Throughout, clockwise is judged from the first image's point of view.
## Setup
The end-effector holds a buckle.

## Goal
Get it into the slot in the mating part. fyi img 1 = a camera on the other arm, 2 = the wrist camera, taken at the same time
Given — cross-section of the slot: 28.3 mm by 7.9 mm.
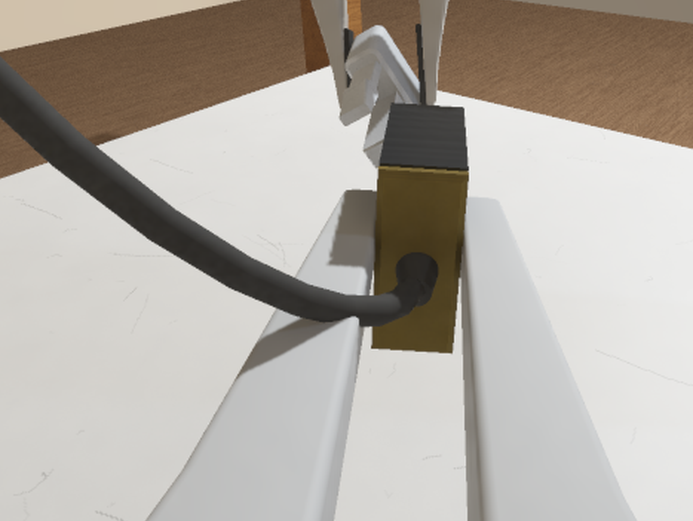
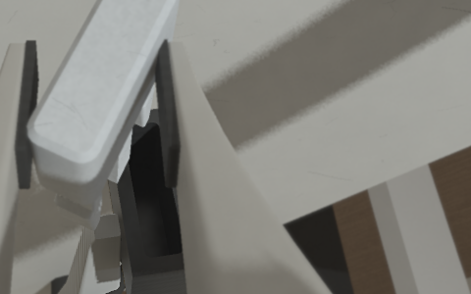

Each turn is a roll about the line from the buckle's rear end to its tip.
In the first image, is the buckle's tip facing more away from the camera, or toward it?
Toward
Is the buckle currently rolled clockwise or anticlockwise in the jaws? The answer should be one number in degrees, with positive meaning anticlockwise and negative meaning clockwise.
26.1
